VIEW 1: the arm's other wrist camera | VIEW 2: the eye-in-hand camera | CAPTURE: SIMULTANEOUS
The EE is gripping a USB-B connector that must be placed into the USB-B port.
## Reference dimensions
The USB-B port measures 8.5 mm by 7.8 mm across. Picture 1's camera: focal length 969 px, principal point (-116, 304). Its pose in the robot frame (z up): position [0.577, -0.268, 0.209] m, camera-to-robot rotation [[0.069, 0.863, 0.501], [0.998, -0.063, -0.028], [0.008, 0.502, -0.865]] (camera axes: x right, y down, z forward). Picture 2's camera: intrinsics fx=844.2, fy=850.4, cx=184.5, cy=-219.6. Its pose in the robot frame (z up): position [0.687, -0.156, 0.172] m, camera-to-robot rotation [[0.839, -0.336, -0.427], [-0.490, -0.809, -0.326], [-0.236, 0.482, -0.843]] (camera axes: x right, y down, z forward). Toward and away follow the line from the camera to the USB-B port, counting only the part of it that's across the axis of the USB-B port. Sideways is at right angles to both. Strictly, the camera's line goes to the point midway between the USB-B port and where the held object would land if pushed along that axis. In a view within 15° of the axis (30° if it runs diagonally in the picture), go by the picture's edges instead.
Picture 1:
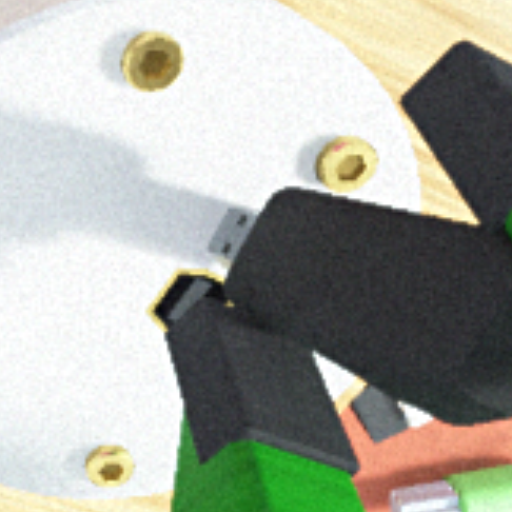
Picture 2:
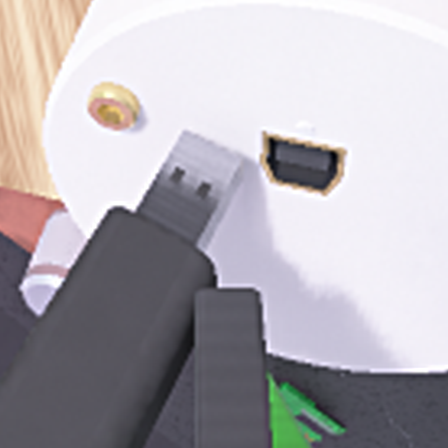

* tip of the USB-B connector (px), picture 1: (243, 240)
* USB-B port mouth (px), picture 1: (191, 304)
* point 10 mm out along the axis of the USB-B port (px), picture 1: (215, 347)
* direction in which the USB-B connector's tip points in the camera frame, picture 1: [-0.02, -0.21, 0.98]
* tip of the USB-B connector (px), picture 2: (215, 158)
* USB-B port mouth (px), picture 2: (301, 165)
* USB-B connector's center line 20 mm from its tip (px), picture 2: (126, 317)
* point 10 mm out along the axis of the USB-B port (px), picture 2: (290, 243)
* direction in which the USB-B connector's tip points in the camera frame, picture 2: [0.50, -0.54, 0.68]
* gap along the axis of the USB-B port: 1.3 mm
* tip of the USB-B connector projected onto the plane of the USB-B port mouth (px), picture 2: (217, 148)
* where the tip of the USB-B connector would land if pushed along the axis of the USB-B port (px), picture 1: (239, 235)
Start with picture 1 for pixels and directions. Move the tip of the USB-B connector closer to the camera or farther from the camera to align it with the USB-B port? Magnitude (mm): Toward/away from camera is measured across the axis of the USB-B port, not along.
5.0 mm farther
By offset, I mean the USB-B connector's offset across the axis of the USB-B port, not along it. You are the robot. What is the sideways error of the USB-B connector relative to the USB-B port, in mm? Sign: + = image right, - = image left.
+9.1 mm
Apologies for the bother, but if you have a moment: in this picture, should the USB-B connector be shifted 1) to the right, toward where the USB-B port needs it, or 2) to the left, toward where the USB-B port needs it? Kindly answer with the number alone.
2
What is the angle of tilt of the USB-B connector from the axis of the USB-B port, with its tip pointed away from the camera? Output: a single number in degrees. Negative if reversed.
14
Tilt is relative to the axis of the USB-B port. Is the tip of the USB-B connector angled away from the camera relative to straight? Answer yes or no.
yes
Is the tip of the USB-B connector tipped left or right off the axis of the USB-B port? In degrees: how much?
11° left
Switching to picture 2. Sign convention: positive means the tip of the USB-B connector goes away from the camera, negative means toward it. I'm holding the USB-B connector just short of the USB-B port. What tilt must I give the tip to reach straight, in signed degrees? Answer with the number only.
9
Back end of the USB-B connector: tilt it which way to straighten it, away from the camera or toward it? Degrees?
Toward the camera, 9°
